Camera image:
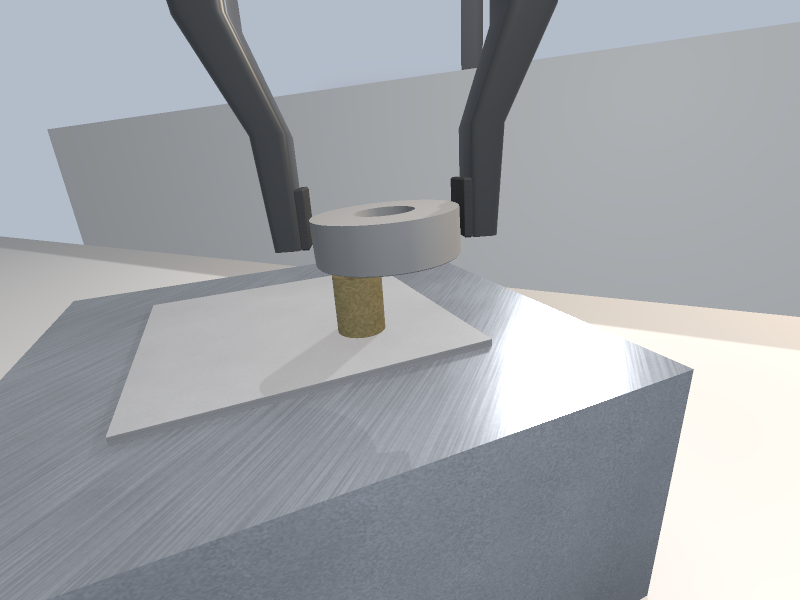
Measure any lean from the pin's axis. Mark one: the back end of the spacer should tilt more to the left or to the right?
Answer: right
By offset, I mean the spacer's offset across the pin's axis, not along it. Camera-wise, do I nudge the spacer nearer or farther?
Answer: farther
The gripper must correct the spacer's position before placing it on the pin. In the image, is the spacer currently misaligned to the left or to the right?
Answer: To the right
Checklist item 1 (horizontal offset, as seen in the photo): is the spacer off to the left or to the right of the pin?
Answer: Right
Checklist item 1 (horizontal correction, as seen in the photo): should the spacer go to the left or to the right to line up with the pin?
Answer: Left
